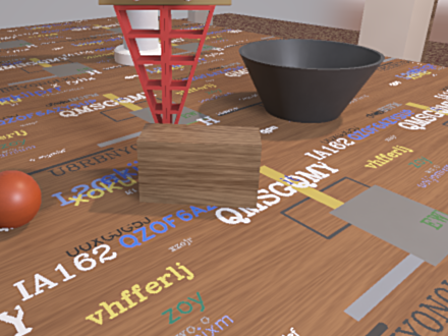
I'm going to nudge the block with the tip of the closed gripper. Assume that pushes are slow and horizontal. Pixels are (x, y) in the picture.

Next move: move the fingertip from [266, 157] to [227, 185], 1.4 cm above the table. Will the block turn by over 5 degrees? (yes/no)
yes
